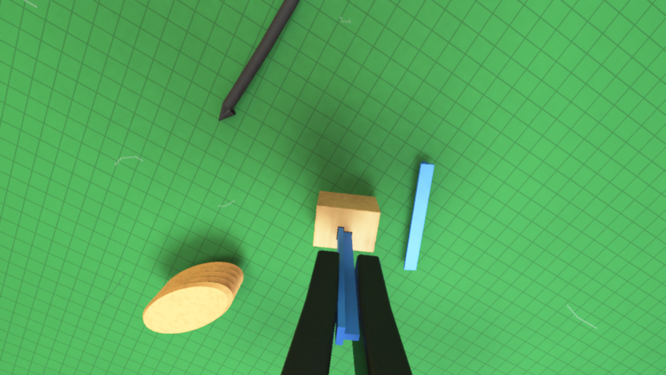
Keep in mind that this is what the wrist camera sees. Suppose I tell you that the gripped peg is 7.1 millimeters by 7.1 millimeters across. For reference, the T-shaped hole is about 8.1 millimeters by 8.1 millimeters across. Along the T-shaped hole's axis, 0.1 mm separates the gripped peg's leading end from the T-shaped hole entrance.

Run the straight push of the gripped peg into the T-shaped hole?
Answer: Yes. It's lined up and straight, so slide it straight in.
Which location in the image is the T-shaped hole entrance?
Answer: (344, 233)
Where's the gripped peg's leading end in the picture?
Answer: (344, 234)
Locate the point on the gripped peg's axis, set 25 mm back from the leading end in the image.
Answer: (345, 260)
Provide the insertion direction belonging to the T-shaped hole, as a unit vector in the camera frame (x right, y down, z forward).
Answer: [0.01, -0.33, 0.94]
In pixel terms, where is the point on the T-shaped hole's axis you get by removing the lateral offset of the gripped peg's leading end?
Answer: (344, 234)
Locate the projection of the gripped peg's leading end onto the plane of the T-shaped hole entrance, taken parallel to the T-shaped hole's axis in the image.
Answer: (344, 233)
